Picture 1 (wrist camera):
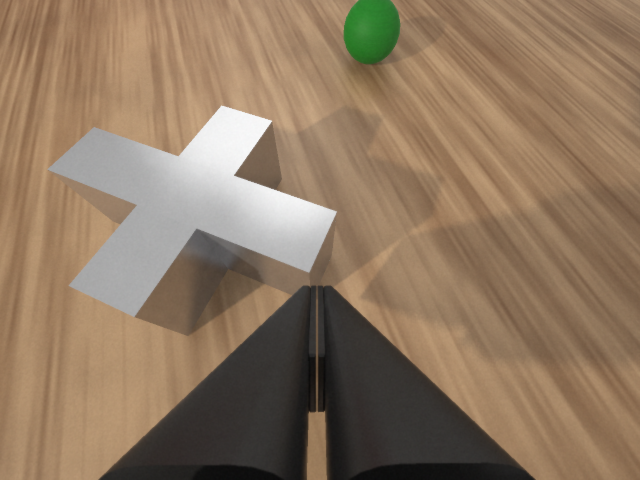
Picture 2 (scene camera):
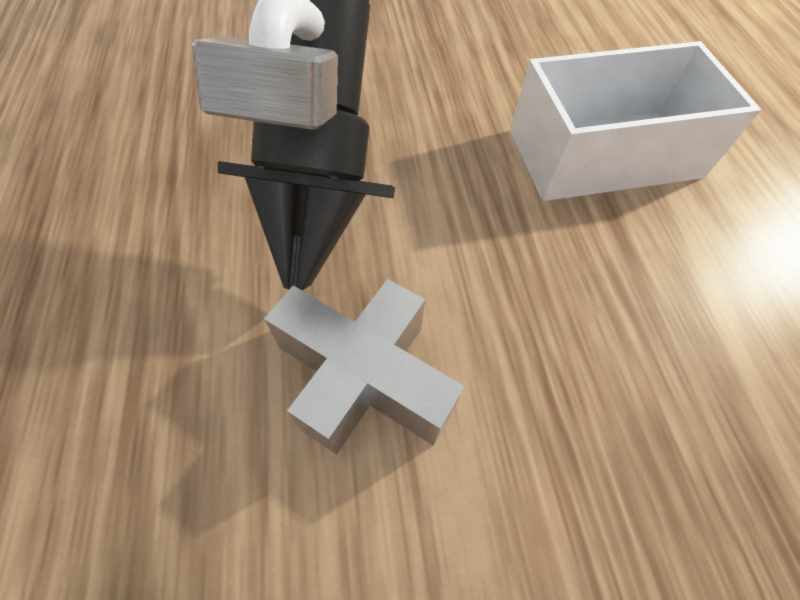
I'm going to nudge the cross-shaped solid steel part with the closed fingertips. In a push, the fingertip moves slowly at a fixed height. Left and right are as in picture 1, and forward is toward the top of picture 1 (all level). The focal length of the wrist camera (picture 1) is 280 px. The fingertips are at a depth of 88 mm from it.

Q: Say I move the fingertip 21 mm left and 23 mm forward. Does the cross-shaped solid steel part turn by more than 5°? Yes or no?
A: Yes

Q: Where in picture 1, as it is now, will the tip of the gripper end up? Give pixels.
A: (258, 243)
